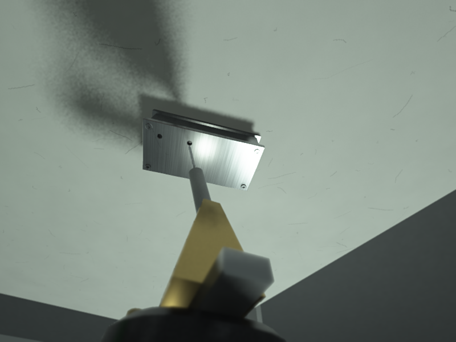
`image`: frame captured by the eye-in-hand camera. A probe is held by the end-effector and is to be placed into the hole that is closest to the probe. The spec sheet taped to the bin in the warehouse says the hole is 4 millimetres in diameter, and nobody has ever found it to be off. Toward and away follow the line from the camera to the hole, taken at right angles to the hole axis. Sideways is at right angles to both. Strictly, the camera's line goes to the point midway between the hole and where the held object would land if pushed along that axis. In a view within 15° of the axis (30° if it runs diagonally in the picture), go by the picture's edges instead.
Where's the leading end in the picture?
(189, 145)
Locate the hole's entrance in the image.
(189, 143)
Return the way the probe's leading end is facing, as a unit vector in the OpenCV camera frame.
[-0.26, -0.65, 0.72]
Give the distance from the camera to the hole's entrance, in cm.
17.1 cm
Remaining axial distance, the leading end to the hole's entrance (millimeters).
6.2 mm
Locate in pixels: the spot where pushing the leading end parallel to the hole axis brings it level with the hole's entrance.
(190, 142)
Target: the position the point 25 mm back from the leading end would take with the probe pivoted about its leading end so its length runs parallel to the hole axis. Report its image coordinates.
(183, 160)
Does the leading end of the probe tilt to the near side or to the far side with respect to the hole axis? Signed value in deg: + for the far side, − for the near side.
0
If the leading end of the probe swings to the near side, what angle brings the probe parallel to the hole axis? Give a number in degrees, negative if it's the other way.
0
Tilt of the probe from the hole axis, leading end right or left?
left
